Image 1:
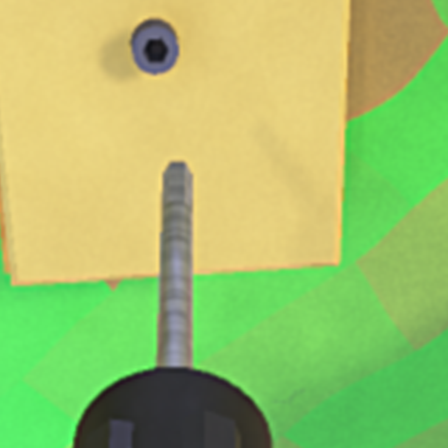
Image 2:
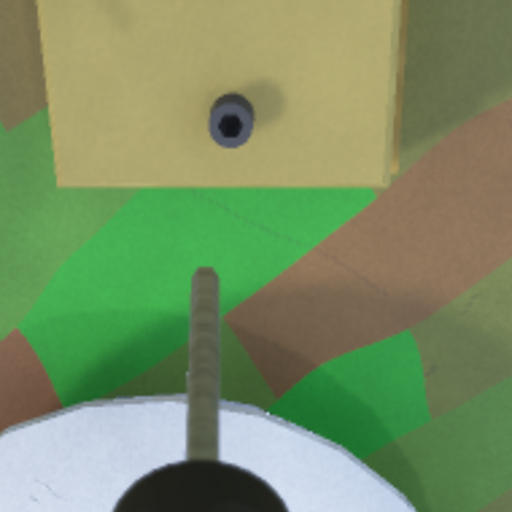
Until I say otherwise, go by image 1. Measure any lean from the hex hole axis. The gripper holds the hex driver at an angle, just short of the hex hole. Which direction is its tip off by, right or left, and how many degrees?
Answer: Right, 4.6 degrees
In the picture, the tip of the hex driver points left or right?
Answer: right
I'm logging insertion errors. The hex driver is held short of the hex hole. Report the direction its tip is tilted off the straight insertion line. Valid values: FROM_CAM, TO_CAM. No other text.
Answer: TO_CAM
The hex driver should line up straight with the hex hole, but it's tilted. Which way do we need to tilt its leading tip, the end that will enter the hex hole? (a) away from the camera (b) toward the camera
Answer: a
